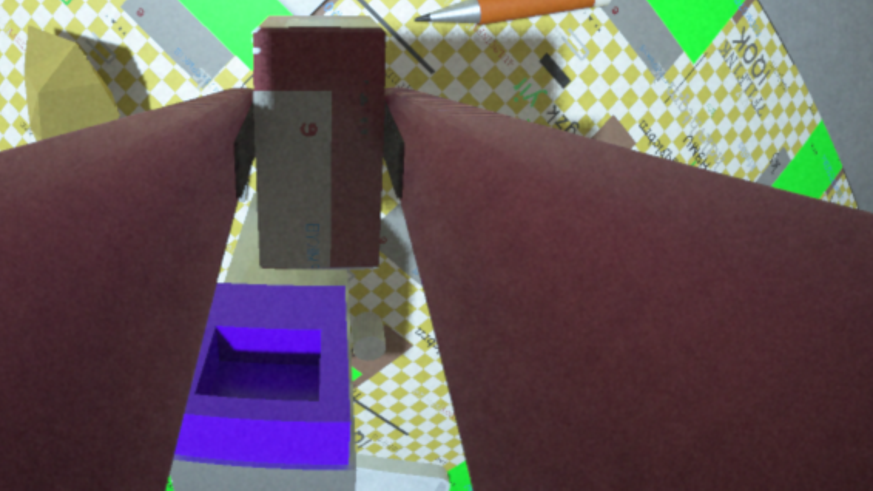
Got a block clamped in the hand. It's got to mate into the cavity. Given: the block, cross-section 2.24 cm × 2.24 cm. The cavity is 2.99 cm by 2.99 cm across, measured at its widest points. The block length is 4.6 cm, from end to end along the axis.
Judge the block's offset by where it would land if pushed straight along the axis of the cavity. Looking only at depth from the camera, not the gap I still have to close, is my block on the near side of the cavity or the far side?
It's on the near side.
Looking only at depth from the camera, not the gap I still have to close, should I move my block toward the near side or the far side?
Toward the far side.
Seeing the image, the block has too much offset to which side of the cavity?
The right
